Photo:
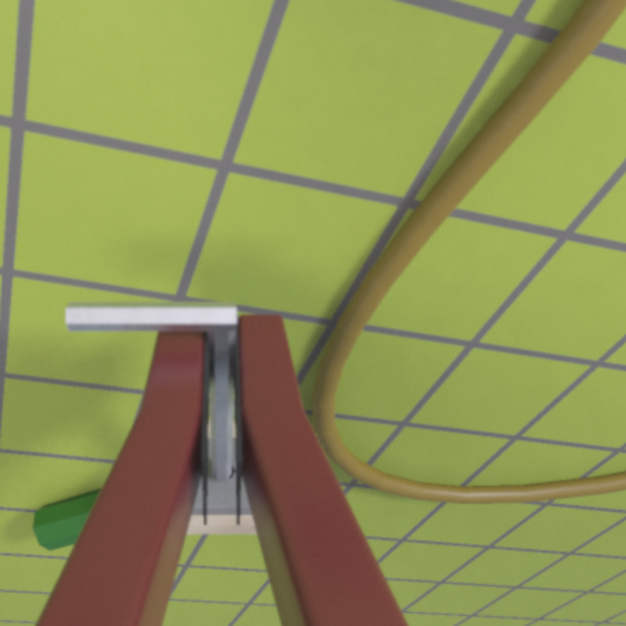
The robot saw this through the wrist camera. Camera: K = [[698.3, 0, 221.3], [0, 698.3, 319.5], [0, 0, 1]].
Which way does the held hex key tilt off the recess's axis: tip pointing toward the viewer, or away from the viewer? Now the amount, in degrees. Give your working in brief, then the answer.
Tip at [221, 474]
50 mm back along its center line: [221, 395]
If it were straight, that would be at [239, 369]
The difference has a component of 26.3 px toward the viewer
At about 3.49 px/mm, that's 26.3 / 3.49 = 7.5 mm
Its tail end leans asin(7.5 / 50) = 9° that way, so its tip points away from the viewer
Final answer: 9° away
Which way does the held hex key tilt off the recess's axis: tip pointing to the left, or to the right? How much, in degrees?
4° right
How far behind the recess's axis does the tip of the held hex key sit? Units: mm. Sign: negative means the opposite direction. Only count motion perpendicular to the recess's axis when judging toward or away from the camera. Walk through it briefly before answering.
Tip at [221, 474], recess at [225, 470]
Gap along the axis ≈ 0.5 mm
Pushed straight in, it lands at [221, 475]
Its miss has a component of 4.9 px toward the viewer
Scale that way ≈ 3.09 px/mm
Offset = 4.9 / 3.09 = 1.6 mm
Final answer: -1.6
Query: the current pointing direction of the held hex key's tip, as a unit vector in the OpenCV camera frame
[0.00, 0.55, 0.84]
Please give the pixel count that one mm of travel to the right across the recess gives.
3.4
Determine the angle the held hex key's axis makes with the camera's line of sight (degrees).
21
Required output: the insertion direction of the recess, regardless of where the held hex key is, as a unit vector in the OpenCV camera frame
[-0.09, 0.65, 0.75]
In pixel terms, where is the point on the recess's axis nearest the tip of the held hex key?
[225, 469]
